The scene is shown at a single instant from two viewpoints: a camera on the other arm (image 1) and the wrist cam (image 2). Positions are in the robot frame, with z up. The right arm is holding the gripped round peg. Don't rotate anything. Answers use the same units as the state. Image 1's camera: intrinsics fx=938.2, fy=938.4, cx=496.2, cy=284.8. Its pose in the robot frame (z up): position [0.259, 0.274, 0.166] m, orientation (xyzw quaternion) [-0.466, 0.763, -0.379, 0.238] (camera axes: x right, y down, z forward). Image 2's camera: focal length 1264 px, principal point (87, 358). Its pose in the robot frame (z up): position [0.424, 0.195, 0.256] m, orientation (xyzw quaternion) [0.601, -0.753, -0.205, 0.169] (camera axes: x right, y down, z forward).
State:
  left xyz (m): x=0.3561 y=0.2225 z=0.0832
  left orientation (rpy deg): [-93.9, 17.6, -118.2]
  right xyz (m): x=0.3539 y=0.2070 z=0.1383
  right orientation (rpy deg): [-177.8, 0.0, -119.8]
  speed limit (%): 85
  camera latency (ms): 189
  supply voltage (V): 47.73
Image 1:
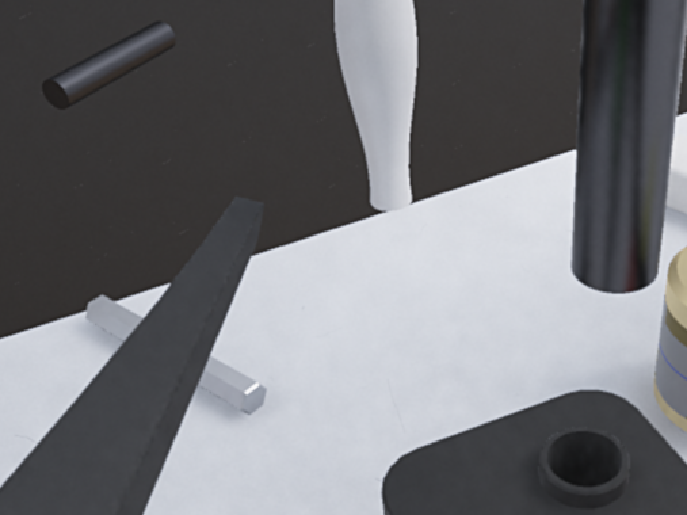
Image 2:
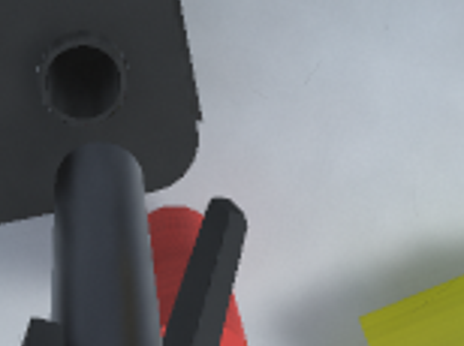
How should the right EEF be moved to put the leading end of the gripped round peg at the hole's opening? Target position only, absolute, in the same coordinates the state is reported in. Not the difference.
x=0.3556 y=0.2088 z=0.0968
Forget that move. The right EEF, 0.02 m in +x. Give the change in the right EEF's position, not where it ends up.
x=0.0200 y=0.0000 z=0.0000
